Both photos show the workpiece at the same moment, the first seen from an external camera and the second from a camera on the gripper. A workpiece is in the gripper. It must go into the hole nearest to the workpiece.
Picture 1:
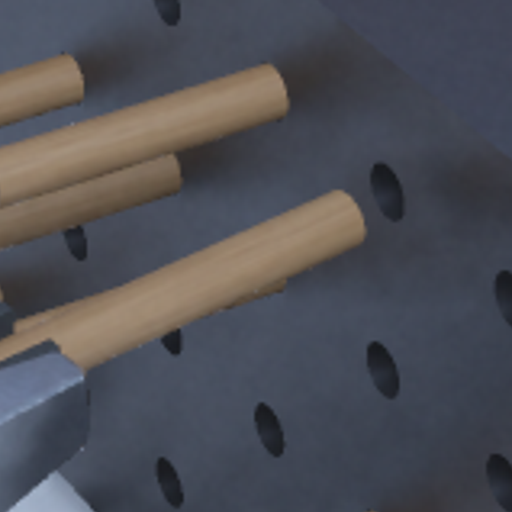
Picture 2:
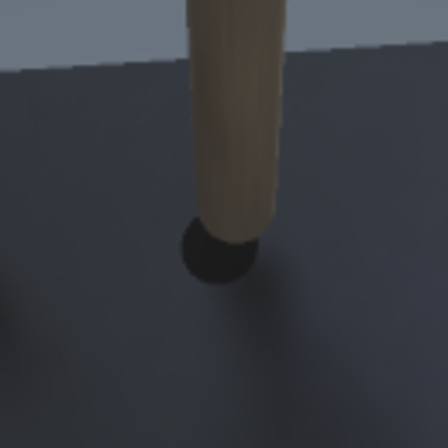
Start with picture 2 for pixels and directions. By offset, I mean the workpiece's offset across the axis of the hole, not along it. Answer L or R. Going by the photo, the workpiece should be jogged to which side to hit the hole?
L

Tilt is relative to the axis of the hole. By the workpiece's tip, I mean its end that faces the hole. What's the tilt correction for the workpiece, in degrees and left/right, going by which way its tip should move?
6° right

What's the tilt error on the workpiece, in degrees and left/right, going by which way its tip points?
6° left

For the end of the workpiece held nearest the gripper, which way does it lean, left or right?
right

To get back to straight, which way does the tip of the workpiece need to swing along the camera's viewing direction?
Toward the camera

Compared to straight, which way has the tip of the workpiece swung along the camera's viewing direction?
Away from the camera

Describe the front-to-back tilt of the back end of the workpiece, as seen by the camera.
Leaning toward the camera
